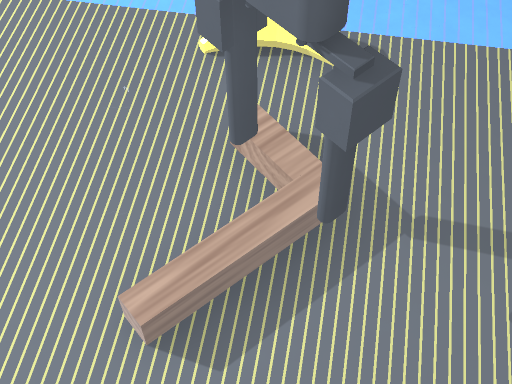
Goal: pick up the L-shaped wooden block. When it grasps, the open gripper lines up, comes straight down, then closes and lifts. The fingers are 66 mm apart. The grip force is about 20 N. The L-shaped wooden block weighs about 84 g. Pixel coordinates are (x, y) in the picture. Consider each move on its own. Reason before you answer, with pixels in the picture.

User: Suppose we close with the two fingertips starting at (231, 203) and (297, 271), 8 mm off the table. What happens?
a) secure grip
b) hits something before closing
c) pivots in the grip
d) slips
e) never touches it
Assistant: Way in: clear.
The fingers overlap it by 18 mm from their tips.
Width at the pads: 23 mm
Once gripped, the pads press on it head-on.
Weight: about 84 g
Center of mass: (250, 217), 14 mm horizontally from the middle of where it's gripped
The pads can hold that.
Answer: a

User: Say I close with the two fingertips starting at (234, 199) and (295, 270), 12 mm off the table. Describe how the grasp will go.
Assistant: Way in: clear.
The fingers overlap it by 14 mm from their tips.
They meet a corner or a slope.
That's too steep for friction to hold.
Answer: It slips out of the fingers as they lift.

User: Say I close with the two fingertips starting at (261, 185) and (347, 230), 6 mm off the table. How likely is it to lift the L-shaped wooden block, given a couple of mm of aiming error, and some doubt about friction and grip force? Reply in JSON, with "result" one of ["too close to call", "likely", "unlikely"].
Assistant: Way in: clear.
The fingers overlap it by 19 mm from their tips.
Width at the pads: 28 mm
Once gripped, the pads press on it about 15° from head-on.
Weight: about 84 g
Center of mass: (250, 217), 36 mm horizontally from the middle of where it's gripped
The pads can hold that.
Answer: {"result": "likely"}

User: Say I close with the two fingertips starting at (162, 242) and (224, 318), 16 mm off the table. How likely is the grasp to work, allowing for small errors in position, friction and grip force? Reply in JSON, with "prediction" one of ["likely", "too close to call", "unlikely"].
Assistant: Way in: clear.
The fingers overlap it by 10 mm from their tips.
They meet a corner or a slope.
That's too steep for friction to hold.
Answer: {"prediction": "unlikely"}

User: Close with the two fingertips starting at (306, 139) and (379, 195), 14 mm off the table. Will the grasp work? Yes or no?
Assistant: Way in: clear.
Between the pads: nothing. They close 2 mm to the side of it.
Answer: No

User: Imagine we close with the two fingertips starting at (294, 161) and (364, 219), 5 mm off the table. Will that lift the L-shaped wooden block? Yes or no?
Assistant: Way in: a finger hits the L-shaped wooden block at (288, 131).
Answer: No
